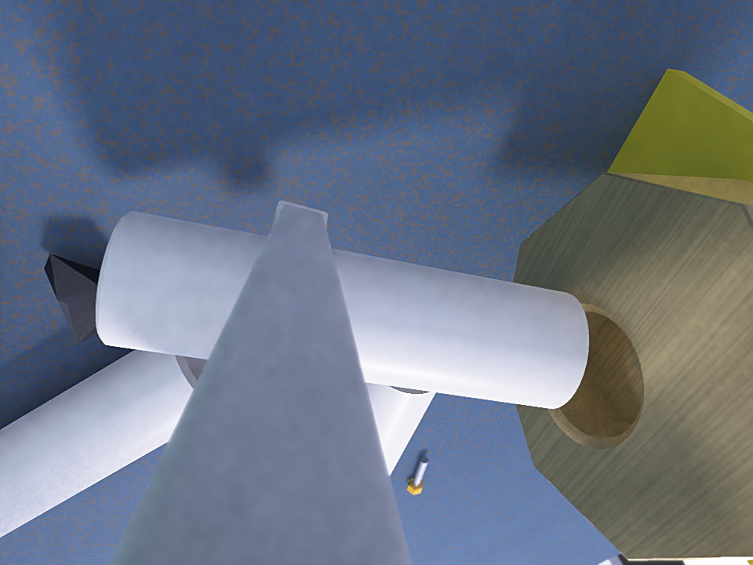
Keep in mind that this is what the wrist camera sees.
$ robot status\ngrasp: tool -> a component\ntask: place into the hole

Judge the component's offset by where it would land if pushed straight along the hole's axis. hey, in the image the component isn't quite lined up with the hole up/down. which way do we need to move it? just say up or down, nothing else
down
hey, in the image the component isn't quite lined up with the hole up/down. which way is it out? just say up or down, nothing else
up
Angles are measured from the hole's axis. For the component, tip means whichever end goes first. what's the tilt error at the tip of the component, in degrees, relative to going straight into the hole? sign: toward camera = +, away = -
+9°
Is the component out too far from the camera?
Yes
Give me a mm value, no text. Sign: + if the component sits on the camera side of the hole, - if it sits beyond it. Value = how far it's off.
-3.4
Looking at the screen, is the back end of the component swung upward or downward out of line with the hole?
upward
